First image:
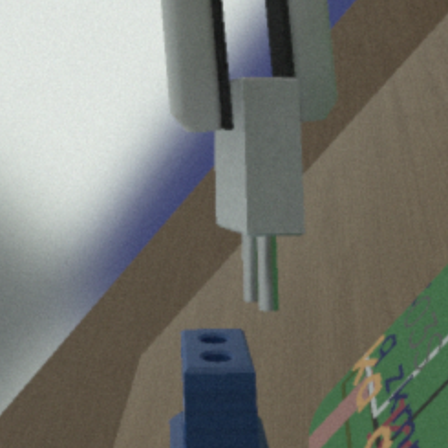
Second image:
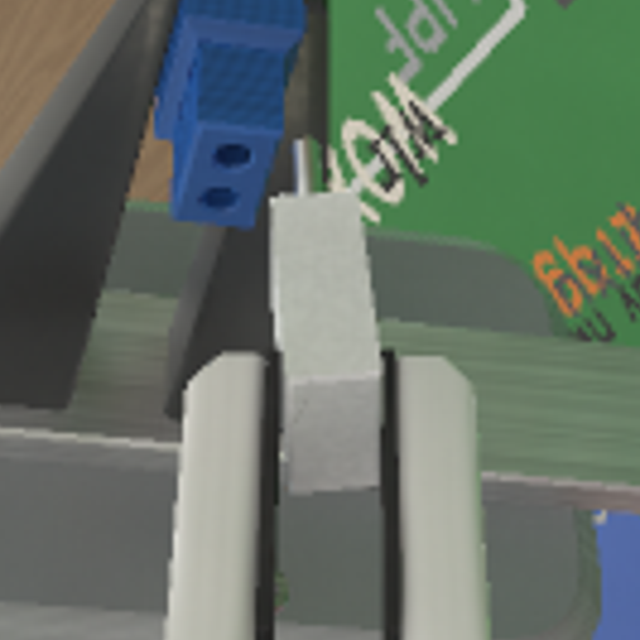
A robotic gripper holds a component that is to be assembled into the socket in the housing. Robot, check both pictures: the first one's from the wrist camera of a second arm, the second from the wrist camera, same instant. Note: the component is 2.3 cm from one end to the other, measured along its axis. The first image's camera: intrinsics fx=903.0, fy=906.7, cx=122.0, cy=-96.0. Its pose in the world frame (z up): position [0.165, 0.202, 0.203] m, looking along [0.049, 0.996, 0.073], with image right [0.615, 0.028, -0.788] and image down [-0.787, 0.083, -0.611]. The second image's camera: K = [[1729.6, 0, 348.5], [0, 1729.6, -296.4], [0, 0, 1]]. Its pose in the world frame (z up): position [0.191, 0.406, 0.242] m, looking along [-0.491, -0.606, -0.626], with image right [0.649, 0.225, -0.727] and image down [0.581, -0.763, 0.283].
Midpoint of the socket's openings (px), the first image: (215, 346)
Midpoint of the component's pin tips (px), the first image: (260, 304)
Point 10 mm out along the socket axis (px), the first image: (210, 241)
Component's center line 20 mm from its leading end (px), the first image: (254, 107)
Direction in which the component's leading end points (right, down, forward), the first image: [0.00, 0.97, -0.25]
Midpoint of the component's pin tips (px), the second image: (305, 172)
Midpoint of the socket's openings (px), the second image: (226, 179)
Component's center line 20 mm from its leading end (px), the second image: (330, 397)
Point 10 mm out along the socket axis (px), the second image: (224, 291)
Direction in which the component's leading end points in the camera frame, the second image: [-0.10, -0.50, 0.86]
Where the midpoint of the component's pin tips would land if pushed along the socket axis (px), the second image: (305, 146)
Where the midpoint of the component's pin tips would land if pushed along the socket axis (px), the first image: (262, 329)
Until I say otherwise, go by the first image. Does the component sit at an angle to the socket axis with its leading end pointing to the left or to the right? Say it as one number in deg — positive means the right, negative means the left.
-1
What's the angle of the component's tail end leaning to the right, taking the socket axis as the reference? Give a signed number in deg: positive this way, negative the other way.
+1
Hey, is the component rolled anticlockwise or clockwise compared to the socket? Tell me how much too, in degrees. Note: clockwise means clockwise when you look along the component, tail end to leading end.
Anticlockwise, 13°
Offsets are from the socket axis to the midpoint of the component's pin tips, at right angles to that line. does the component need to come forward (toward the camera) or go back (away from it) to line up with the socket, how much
forward, 5.2 mm
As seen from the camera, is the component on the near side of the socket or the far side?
far
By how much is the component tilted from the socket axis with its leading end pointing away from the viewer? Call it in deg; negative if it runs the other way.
-6
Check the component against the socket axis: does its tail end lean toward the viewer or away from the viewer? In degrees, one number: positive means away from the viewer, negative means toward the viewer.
+6
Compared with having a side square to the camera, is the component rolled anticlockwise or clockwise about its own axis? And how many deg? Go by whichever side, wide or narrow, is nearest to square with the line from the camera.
Anticlockwise, 18°
